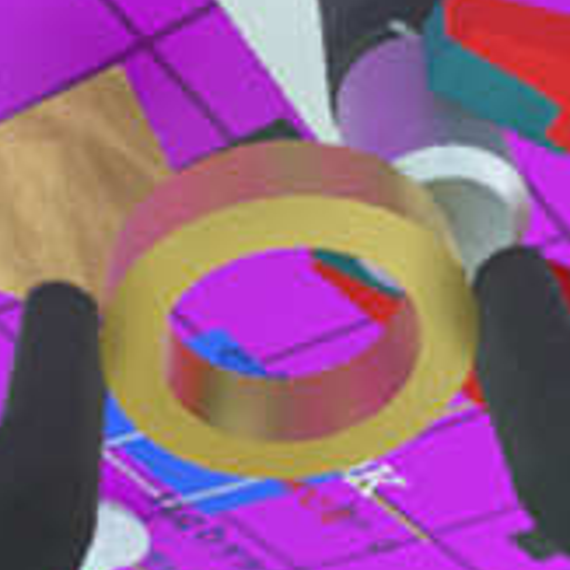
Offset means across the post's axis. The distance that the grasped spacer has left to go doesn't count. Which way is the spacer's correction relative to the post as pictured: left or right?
Right
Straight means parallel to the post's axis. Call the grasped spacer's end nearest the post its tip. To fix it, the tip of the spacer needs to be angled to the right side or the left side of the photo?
It needs to be angled to the right side.
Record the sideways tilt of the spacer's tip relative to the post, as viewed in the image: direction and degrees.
Left, 4°
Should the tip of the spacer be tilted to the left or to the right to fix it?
The tip should be tilted to the right.
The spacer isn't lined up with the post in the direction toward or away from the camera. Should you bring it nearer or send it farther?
Nearer
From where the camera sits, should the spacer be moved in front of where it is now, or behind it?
in front
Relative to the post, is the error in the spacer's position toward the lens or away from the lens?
Away from the lens
